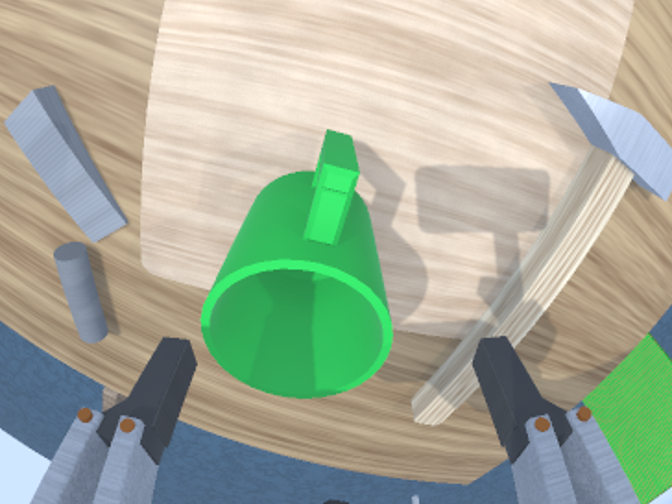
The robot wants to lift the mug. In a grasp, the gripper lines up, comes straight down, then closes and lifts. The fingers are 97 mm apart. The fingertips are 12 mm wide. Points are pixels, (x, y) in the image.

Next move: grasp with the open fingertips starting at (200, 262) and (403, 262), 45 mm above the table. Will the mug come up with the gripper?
Yes
